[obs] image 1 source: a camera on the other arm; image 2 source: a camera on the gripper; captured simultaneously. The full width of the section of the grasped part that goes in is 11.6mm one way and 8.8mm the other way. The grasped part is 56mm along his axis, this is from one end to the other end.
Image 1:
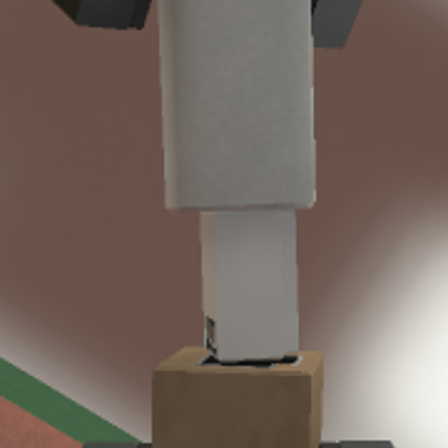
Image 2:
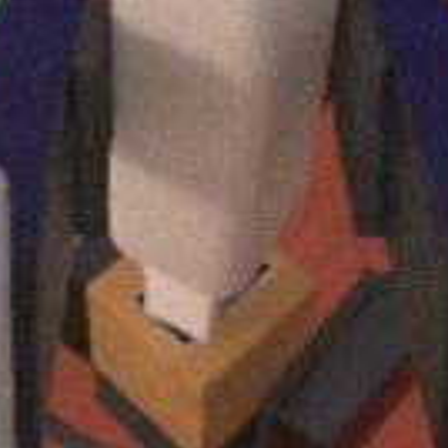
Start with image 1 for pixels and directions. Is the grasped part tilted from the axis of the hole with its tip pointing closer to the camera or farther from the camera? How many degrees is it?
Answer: closer, 1°
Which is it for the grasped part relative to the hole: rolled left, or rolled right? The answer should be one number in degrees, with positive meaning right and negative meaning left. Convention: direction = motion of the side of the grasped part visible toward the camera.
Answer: 16
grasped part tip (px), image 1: [242, 354]
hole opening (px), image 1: [242, 358]
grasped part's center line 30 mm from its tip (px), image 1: [233, 61]
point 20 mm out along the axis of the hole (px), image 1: [246, 165]
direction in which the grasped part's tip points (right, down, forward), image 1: [0.04, 0.99, 0.14]
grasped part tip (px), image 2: [203, 280]
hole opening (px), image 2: [203, 282]
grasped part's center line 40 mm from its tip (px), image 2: [225, 44]
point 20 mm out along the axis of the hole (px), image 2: [205, 168]
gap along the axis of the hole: 0.4 mm
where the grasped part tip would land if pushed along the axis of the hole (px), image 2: [203, 282]
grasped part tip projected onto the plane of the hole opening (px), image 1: [242, 358]
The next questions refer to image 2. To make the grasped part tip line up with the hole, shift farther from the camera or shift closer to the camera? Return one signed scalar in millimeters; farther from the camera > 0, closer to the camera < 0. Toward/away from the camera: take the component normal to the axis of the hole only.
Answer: -0.1
